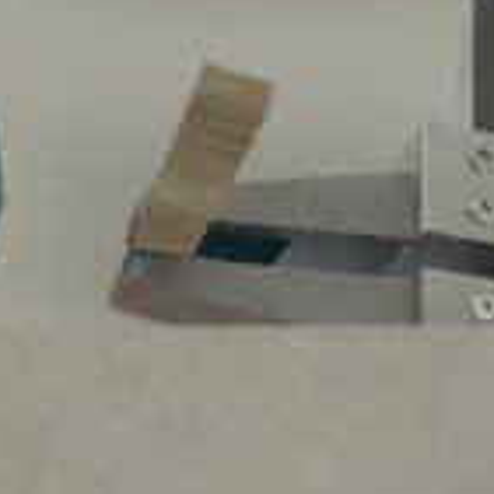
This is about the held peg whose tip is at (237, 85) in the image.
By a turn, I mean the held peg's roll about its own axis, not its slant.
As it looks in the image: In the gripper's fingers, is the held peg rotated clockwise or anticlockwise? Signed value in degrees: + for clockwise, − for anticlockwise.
7.8
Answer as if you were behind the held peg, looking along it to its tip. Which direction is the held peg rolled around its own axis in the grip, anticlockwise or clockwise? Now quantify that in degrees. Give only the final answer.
anticlockwise, 7.8°
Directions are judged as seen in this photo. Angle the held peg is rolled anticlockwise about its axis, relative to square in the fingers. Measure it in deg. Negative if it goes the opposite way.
-7.8
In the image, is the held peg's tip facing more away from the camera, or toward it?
toward
